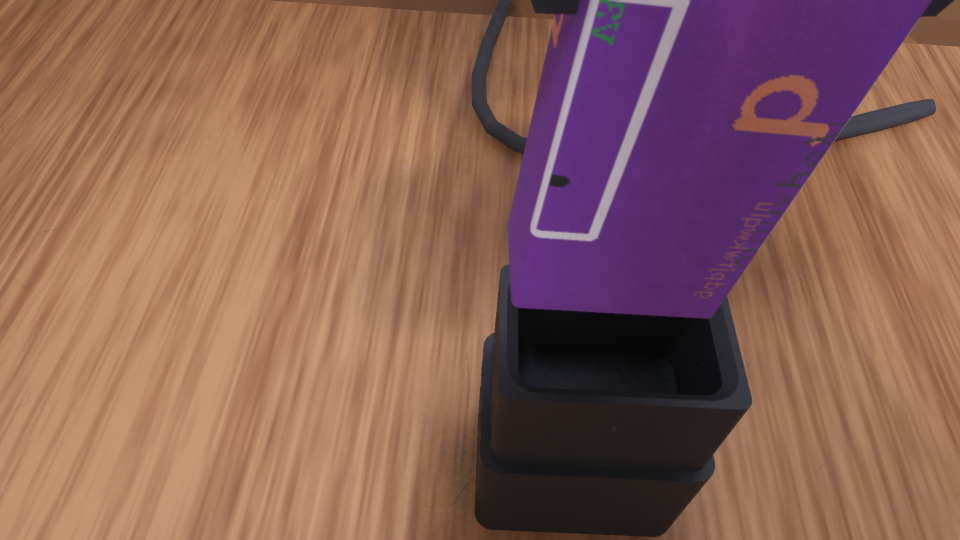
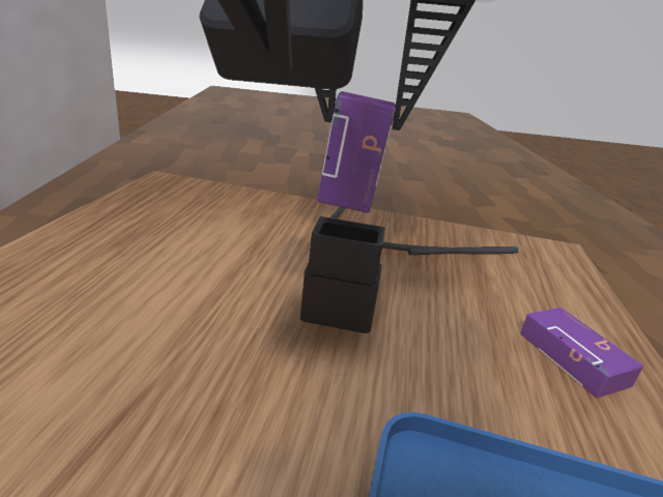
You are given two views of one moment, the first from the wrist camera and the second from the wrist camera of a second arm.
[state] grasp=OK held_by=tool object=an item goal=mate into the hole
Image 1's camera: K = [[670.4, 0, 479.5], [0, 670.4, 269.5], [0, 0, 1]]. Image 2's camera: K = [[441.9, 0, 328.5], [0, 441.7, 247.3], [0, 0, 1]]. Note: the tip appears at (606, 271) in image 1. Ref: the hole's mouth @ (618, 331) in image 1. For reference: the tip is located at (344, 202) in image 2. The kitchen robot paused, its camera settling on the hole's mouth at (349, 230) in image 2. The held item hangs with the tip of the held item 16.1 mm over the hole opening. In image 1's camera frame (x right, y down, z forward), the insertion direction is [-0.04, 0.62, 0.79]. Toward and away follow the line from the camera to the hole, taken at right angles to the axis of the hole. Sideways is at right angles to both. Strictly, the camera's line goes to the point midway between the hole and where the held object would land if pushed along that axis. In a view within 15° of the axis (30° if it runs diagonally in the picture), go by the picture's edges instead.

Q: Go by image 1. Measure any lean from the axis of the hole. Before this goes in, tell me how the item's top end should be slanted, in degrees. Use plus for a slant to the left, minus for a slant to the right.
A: +4.4°
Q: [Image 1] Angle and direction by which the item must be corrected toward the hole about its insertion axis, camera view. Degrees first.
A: 2.6° clockwise
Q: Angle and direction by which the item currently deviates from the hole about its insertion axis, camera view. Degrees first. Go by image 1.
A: 2.6° counterclockwise
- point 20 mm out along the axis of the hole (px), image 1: (645, 256)
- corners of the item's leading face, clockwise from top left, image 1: (511, 227), (685, 239), (706, 317), (516, 306)
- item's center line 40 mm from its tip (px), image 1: (708, 33)
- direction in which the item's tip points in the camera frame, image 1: [-0.12, 0.61, 0.78]
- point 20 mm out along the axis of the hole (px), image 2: (354, 197)
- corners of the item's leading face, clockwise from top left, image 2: (322, 193), (369, 203), (368, 213), (318, 201)
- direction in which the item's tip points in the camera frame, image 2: [-0.19, 0.87, 0.46]
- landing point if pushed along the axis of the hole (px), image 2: (340, 228)
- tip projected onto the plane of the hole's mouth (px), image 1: (588, 330)
